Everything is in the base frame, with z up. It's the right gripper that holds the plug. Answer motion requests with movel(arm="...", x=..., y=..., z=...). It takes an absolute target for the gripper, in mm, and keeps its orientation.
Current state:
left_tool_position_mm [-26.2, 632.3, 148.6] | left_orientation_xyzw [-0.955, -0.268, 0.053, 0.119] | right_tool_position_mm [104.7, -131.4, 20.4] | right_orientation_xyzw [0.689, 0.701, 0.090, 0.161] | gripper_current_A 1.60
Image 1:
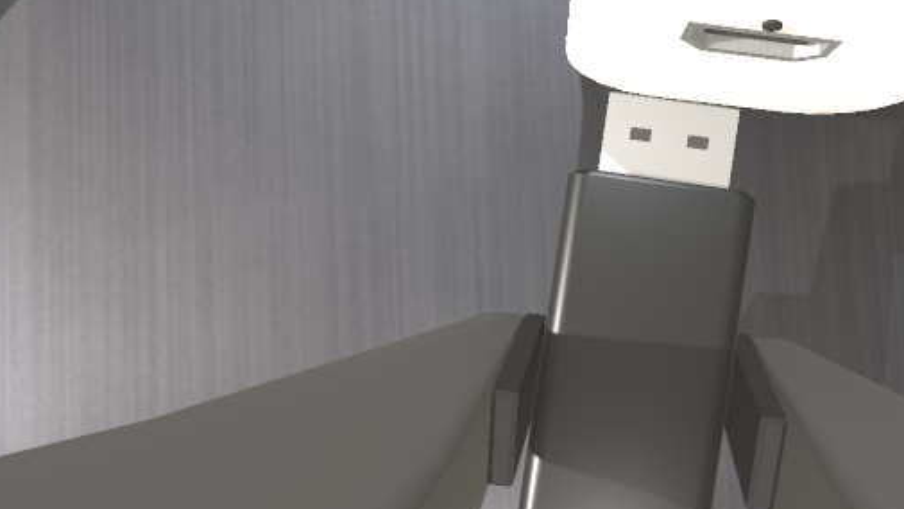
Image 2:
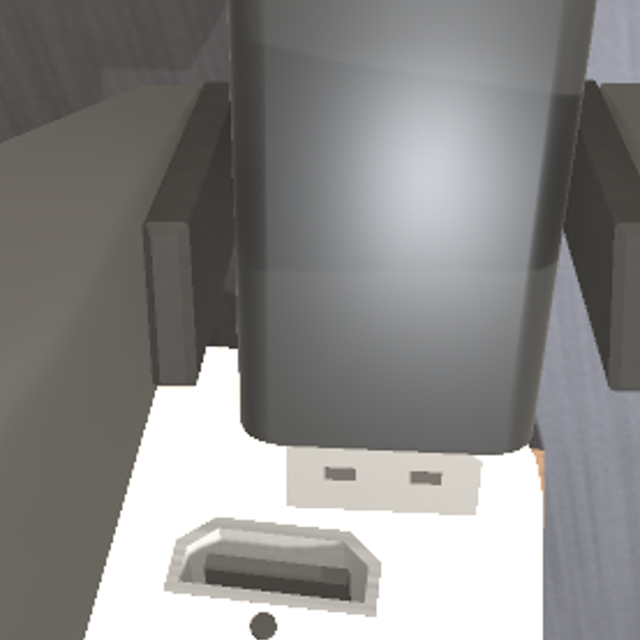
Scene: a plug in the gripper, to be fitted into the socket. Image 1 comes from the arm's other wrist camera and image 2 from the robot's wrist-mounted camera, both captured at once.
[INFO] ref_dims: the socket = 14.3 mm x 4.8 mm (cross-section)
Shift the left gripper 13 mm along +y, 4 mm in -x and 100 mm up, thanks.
movel(arm="left", x=-30.2, y=645.3, z=248.6)
